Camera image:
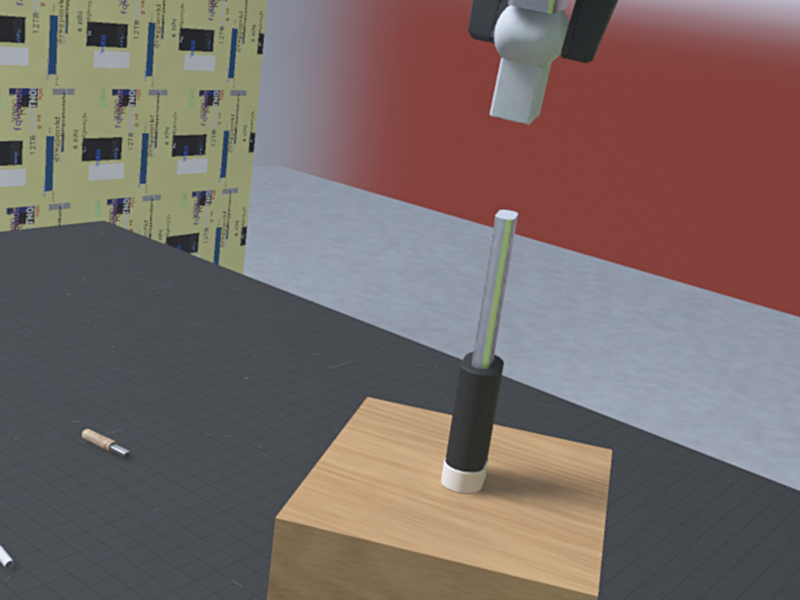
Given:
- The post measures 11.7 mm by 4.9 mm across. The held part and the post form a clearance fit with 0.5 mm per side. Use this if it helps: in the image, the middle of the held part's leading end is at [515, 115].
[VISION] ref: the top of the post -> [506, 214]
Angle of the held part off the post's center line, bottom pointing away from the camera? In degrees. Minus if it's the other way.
5
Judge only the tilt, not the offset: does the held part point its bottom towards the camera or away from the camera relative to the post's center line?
Away
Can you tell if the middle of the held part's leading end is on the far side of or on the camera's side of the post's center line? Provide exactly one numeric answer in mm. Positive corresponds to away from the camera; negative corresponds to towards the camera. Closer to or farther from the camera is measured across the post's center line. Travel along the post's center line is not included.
23.9
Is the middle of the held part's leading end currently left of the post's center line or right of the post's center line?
Left
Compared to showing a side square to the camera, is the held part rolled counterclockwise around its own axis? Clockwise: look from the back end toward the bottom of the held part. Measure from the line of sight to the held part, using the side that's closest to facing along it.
No
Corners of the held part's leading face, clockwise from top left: [489, 115], [501, 106], [539, 114], [529, 125]
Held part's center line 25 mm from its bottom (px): [535, 22]
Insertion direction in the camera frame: [-0.13, 0.95, 0.29]
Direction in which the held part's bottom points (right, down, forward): [-0.17, 0.91, 0.37]
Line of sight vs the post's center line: 79°
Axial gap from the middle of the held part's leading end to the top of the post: 22.7 mm
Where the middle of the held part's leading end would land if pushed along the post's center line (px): [501, 196]
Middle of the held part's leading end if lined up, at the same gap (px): [521, 126]
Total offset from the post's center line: 24.0 mm
